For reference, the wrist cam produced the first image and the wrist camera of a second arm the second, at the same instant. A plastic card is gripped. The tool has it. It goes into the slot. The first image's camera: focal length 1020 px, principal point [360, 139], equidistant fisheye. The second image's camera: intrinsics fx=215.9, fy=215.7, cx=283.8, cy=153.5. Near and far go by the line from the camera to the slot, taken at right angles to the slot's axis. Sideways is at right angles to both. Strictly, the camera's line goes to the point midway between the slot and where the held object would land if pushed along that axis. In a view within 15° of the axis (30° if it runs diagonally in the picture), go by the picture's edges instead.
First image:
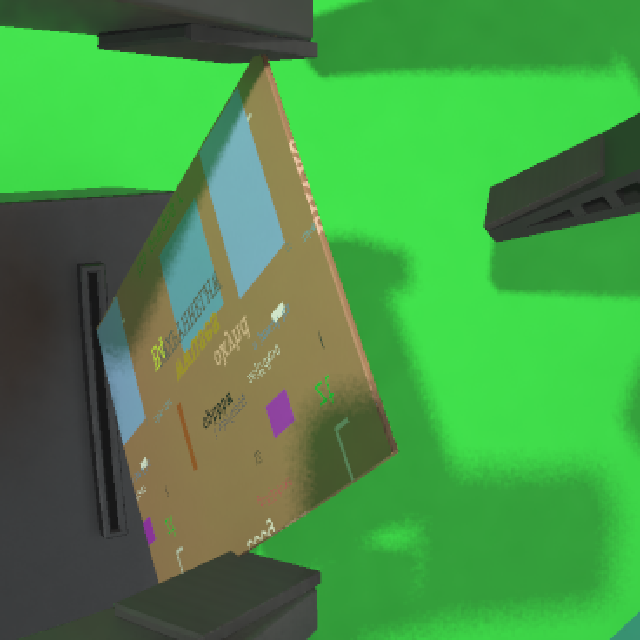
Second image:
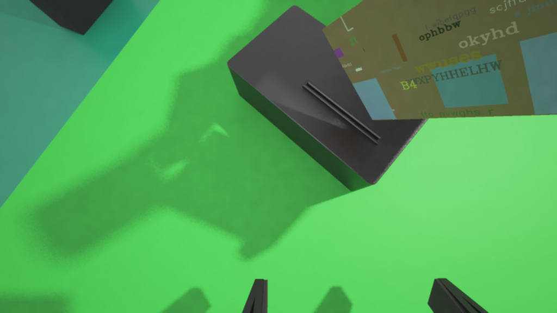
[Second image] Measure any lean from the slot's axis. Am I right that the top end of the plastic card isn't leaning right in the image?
No
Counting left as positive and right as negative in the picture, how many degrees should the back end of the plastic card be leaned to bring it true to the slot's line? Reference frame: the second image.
32.2°
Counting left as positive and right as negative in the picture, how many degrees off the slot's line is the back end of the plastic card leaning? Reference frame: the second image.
-32.2°
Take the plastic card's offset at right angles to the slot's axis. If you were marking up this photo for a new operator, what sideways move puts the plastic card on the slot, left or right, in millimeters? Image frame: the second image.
Right, 4 mm
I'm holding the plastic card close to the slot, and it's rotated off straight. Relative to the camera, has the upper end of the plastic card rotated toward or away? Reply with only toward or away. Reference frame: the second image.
toward
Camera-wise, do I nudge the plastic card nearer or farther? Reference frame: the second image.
nearer
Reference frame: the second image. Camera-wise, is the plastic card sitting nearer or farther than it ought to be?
farther
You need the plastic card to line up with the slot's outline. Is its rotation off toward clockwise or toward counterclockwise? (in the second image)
It's off toward clockwise.
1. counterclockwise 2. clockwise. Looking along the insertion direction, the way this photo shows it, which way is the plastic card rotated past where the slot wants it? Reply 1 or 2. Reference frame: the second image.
2
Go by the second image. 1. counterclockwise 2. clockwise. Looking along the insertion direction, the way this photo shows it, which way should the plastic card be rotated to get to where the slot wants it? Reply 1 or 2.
1
